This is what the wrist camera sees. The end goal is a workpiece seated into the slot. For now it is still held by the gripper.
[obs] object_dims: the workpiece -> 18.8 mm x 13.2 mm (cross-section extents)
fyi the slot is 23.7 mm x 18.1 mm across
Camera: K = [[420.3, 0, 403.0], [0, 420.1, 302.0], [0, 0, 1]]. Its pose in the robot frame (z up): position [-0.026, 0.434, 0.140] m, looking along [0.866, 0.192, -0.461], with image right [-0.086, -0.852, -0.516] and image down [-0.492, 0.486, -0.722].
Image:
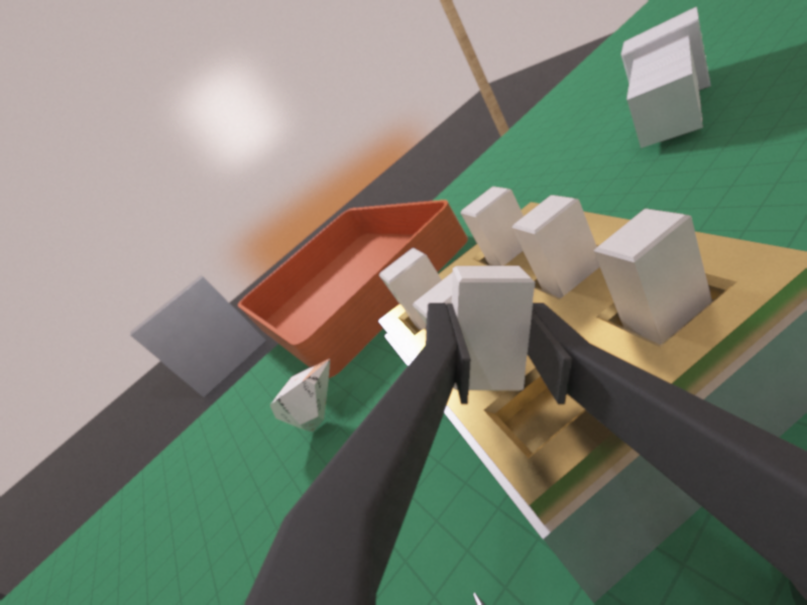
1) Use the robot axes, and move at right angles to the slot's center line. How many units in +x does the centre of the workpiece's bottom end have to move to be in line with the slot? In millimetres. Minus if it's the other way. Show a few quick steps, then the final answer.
Move right ≈ 10.8 mm, along [0.10, -1.00, 0.00]
Move away from the camera ≈ -9.1 mm, along [1.00, 0.10, 0.00]
x: 10.8 × 0.1 + -9.1 × 1.0 = -8.0 mm
Final answer: -8.0

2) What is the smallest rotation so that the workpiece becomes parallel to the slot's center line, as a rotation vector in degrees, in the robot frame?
[-32, -10, 0]

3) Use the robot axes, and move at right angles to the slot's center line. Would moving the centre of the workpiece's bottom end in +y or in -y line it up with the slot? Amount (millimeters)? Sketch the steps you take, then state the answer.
Move right ≈ 10.8 mm, along [0.10, -1.00, 0.00]
Move away from the camera ≈ -9.1 mm, along [1.00, 0.10, 0.00]
y: 10.8 × -1.0 + -9.1 × 0.1 = -11.7 mm
Final answer: -y, 11.7 mm

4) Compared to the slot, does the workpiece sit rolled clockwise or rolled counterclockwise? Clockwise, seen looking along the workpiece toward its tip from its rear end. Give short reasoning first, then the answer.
Across its tip, its midline runs from x=454, y=379 to x=513, y=379
Matched to the slot, that would run from x=457, y=385 to x=509, y=374
So it's rolled about 20° clockwise
Final answer: Clockwise

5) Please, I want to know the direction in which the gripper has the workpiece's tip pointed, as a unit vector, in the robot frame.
[-0.17, 0.52, -0.83]

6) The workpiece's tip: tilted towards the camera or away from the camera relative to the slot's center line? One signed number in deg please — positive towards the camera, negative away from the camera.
+8

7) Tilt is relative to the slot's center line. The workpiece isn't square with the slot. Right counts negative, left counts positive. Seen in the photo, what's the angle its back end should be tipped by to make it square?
32°

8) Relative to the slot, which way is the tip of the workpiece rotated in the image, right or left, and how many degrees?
Left, 32 degrees

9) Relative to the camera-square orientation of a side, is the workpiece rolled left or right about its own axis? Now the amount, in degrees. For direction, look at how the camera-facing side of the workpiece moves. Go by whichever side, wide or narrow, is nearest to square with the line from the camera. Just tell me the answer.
Right, 12°

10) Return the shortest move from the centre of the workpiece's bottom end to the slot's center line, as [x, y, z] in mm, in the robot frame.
[-8.0, -11.6, 0.0]

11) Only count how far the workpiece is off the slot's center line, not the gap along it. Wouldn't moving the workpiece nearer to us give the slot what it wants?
Yes

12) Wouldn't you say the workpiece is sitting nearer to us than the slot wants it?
No

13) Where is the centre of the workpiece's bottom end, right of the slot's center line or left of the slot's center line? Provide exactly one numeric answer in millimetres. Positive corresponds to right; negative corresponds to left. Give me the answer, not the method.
-10.8

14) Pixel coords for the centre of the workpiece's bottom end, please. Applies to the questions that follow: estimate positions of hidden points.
x=483, y=379

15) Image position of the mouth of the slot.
x=542, y=400

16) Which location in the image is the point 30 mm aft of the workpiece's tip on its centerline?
x=491, y=279

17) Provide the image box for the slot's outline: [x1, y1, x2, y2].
[491, 358, 599, 448]

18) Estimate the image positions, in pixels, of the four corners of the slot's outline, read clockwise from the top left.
x=491, y=409, x=553, y=358, x=599, y=389, x=529, y=448

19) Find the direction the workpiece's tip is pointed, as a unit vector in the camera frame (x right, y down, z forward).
[0.00, 0.94, 0.34]

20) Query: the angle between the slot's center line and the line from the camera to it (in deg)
42°

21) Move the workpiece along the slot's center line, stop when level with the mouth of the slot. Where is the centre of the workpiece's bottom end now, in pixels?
x=496, y=398
